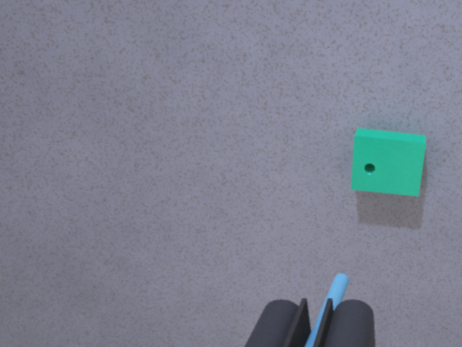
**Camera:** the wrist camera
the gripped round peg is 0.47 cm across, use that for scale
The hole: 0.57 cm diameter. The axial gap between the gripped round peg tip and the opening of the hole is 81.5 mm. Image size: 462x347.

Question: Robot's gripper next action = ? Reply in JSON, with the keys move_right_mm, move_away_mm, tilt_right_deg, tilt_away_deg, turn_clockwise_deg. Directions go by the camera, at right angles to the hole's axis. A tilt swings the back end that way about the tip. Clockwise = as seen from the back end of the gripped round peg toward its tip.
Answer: {"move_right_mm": -1.0, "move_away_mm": -2.7, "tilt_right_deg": 5, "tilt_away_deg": -2, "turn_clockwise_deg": 0}
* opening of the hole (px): (369, 168)
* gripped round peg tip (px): (342, 279)
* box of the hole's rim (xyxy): [364, 163, 375, 173]
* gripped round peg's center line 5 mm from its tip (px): (337, 291)
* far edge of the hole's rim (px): (368, 173)
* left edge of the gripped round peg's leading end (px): (334, 277)
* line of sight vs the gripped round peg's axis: 43°
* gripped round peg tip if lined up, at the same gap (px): (340, 272)
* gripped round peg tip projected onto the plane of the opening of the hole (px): (370, 173)
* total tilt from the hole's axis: 5°
